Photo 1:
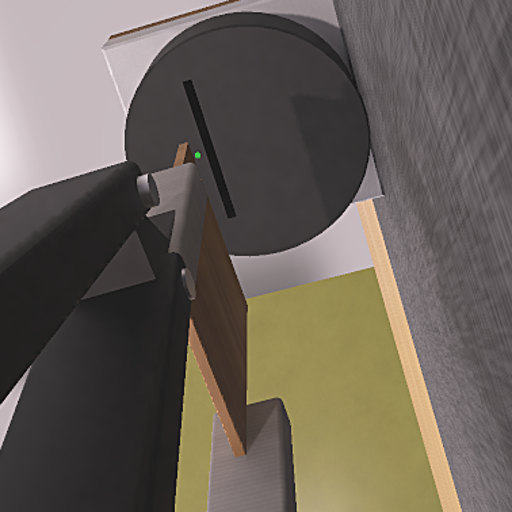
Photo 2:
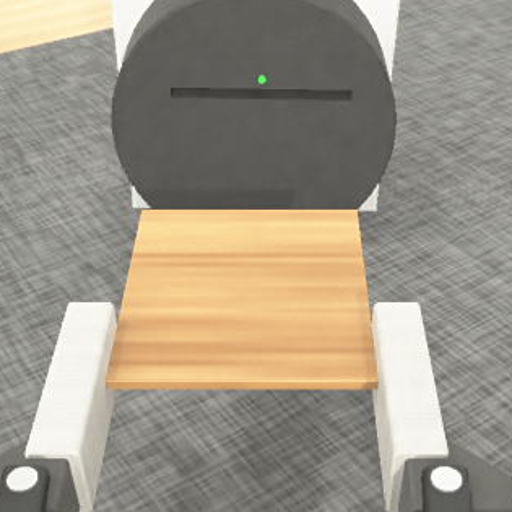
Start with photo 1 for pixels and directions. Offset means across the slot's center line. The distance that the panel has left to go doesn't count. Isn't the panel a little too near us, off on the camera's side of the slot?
No

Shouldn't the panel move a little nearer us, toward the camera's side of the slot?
Yes

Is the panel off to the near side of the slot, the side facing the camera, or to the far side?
far

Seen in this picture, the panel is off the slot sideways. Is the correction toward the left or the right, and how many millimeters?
Toward the left, 4 mm

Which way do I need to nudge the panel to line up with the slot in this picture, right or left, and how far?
Left, 4 mm

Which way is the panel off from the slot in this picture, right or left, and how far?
Right, 4 mm
